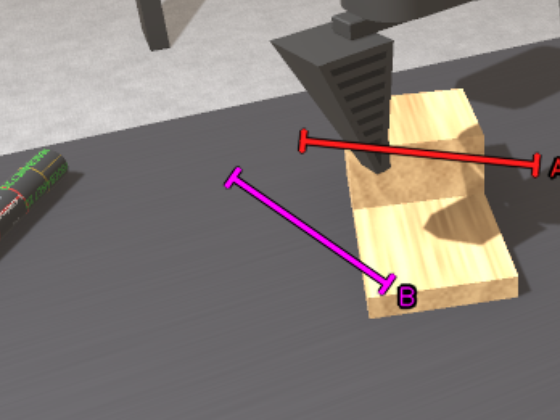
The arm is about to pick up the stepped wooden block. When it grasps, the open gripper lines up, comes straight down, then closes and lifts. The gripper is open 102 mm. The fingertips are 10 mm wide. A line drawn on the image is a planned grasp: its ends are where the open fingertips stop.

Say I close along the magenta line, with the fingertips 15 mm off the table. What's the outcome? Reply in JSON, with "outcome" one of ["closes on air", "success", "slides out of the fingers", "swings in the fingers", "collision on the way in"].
{"outcome": "closes on air"}
